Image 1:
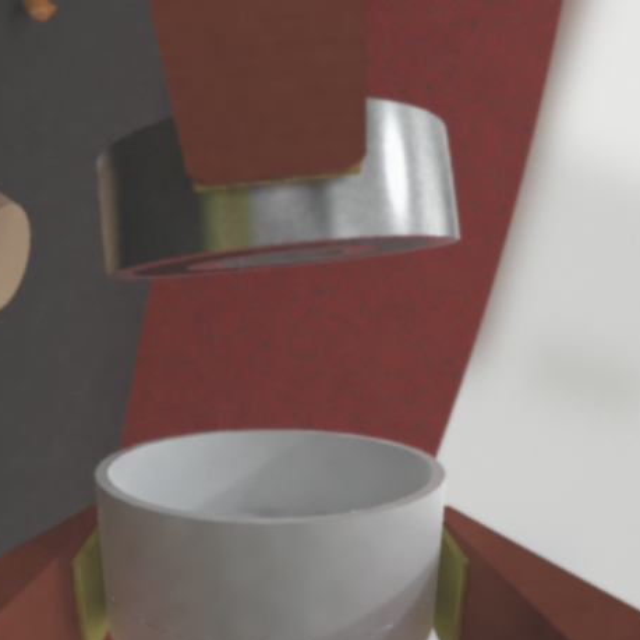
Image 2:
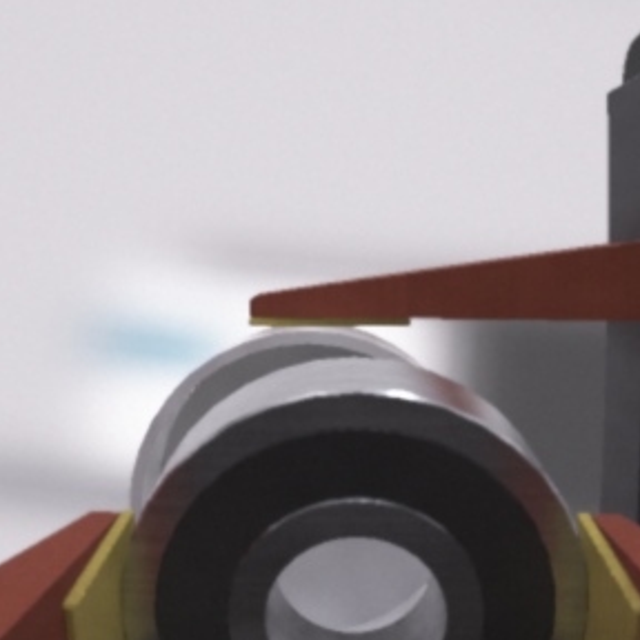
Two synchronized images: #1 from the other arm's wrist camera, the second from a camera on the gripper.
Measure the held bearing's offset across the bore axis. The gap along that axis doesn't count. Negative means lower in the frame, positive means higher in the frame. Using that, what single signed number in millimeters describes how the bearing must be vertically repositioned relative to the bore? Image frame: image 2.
-1.6 mm
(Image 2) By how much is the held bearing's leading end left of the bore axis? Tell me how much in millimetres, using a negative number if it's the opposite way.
-6.0
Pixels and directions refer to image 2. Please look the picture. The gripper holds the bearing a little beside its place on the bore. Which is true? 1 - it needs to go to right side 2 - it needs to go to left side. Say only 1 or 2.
2
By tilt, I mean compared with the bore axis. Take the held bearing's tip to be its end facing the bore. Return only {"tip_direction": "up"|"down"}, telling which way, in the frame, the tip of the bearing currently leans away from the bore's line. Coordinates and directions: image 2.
{"tip_direction": "up"}
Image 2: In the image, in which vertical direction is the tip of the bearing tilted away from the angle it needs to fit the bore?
Up
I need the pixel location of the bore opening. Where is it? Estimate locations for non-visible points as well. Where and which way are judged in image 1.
(270, 464)
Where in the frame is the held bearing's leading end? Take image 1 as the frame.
(283, 258)
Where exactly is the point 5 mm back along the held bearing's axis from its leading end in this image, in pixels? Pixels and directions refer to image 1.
(279, 221)
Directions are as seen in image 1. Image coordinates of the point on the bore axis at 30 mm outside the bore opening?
(270, 256)
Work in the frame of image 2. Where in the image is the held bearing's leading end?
(353, 562)
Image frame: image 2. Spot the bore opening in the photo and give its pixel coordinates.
(308, 512)
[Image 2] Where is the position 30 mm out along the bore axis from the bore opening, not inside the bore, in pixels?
(299, 577)
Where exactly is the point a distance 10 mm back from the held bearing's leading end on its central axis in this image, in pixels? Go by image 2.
(355, 600)
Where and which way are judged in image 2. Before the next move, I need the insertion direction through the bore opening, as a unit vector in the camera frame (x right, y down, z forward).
[-0.01, -0.06, 1.00]
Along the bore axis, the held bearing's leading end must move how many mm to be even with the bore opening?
29.4 mm
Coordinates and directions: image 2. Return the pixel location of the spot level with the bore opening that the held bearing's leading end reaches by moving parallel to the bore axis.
(351, 500)
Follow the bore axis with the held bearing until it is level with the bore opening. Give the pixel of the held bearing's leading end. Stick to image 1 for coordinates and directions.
(282, 475)
